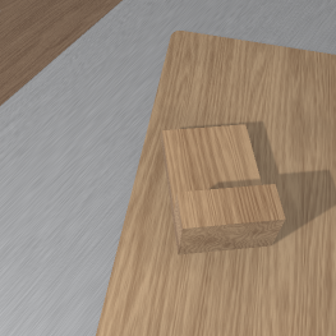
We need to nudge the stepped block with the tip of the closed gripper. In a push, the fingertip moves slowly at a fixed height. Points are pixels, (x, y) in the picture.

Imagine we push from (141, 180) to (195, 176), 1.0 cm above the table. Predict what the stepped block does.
It slides, and turns clockwise by about 15° (seen from above).
